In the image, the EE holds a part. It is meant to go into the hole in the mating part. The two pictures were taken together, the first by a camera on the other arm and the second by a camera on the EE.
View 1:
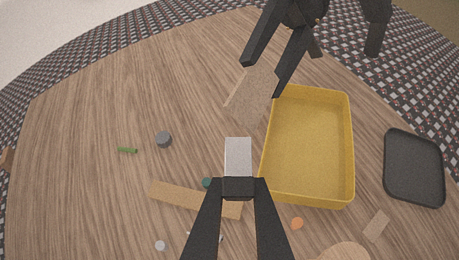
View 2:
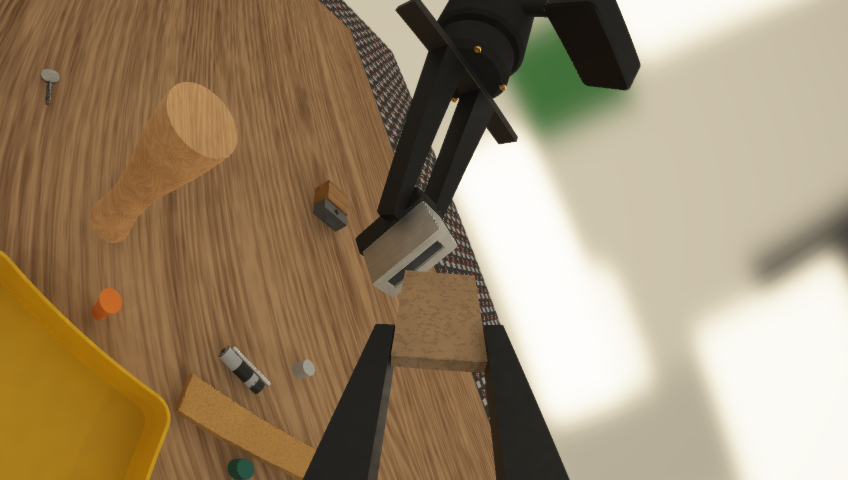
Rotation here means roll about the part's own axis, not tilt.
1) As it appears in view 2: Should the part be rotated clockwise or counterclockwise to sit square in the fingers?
counterclockwise
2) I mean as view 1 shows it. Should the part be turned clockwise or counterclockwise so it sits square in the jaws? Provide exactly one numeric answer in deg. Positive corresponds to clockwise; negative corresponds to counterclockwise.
4.8
